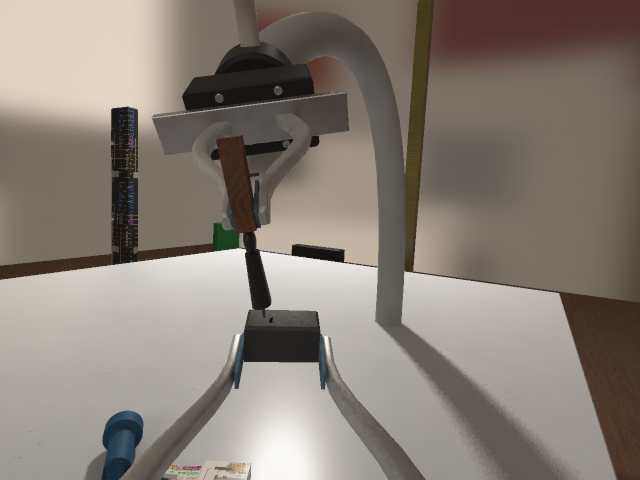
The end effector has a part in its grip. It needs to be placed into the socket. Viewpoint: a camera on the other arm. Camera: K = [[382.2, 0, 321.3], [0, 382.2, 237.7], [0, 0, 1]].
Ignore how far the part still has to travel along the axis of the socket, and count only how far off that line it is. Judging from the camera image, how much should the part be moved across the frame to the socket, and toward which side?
3 mm toward the right

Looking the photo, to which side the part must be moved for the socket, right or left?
Right

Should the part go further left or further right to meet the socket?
right

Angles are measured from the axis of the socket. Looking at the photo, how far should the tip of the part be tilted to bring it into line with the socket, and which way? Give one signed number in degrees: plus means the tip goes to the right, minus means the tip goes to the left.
-11°

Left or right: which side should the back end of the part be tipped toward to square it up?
Right

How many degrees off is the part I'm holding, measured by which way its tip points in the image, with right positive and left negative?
11°
